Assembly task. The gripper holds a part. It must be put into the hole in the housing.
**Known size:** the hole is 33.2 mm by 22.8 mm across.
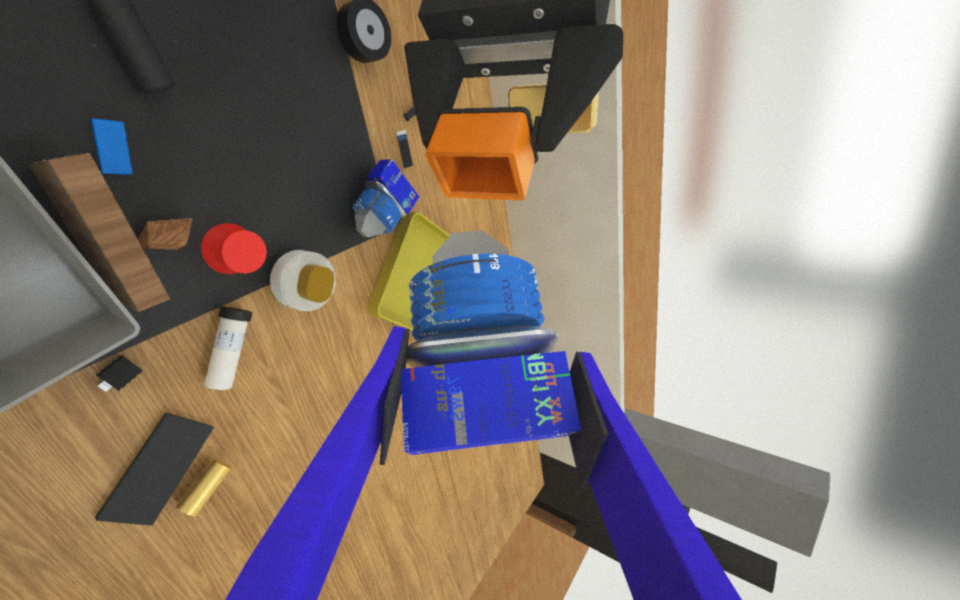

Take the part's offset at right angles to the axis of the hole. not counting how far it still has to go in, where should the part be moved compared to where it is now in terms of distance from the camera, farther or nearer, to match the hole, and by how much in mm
farther, 2 mm
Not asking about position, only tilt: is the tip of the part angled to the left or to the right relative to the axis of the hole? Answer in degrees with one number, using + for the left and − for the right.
21
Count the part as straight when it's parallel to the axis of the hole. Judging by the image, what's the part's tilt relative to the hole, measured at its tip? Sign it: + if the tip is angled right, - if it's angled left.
-21°
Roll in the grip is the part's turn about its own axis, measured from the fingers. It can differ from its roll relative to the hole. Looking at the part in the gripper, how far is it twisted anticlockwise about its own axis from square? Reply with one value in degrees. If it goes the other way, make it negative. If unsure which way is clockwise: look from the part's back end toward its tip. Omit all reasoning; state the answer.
7
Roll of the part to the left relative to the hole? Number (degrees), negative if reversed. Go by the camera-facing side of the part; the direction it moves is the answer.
-15
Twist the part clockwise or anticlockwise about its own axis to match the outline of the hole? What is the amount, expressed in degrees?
anticlockwise, 15 degrees
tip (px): [467, 236]
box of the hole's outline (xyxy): [433, 158, 516, 195]
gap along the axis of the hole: 32 mm
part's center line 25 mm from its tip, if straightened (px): [450, 289]
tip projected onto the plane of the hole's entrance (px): [486, 176]
